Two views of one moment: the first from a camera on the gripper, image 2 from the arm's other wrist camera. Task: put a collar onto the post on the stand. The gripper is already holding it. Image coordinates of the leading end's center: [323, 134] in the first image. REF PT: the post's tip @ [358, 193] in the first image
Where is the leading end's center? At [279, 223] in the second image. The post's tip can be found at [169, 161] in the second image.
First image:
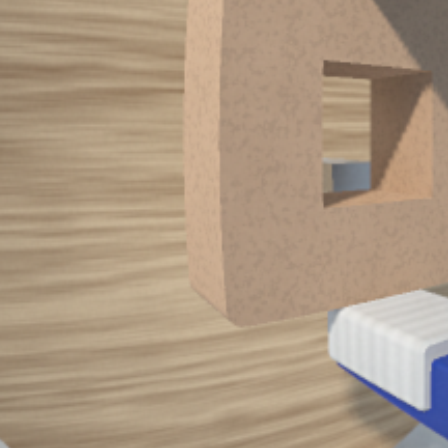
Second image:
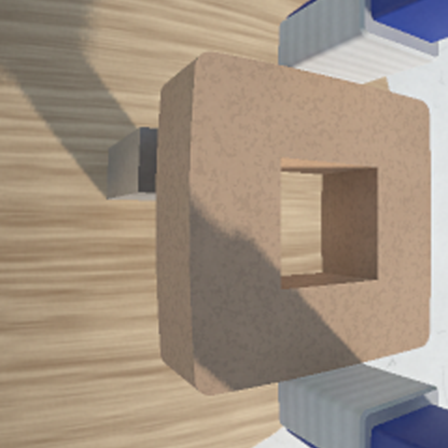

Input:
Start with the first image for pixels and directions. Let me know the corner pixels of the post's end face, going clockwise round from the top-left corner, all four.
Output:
[332, 163], [383, 161], [383, 220], [333, 226]
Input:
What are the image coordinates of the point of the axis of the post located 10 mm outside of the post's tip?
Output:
[388, 198]
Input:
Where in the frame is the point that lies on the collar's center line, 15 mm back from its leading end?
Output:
[379, 134]
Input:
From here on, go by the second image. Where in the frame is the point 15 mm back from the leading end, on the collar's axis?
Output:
[330, 223]
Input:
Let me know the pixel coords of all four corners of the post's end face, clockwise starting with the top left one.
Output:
[140, 126], [199, 132], [197, 194], [137, 192]
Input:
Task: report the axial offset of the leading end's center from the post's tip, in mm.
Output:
14 mm
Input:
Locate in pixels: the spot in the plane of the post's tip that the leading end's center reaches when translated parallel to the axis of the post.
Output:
[242, 223]
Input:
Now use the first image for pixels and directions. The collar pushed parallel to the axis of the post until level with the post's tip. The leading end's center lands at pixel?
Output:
[285, 134]
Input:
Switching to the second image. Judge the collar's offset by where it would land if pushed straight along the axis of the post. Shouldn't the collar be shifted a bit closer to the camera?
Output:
Yes
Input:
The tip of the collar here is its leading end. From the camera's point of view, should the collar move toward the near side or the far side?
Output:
Toward the near side.
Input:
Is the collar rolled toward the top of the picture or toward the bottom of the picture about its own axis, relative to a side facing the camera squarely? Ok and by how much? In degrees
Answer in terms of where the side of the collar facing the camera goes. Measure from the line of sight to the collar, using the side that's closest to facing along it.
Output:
0°
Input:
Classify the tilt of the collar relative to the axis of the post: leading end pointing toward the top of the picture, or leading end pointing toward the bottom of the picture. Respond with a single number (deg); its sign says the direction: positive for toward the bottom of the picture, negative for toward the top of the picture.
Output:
0
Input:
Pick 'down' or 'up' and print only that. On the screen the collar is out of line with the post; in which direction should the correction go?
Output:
up
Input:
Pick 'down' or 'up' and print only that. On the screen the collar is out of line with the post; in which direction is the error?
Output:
down
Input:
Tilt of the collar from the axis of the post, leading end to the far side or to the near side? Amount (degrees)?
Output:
Far side, 1°
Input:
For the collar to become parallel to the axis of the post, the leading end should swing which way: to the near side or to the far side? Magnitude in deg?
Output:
Near side, 1°
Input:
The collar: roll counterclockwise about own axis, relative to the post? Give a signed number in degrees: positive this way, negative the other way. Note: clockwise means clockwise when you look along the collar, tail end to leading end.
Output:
0
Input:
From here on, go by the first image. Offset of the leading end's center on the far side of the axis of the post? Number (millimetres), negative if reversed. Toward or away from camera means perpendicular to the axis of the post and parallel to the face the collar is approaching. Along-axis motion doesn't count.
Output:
-17
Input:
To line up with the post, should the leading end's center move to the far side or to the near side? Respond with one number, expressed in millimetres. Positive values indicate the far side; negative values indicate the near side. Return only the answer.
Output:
17
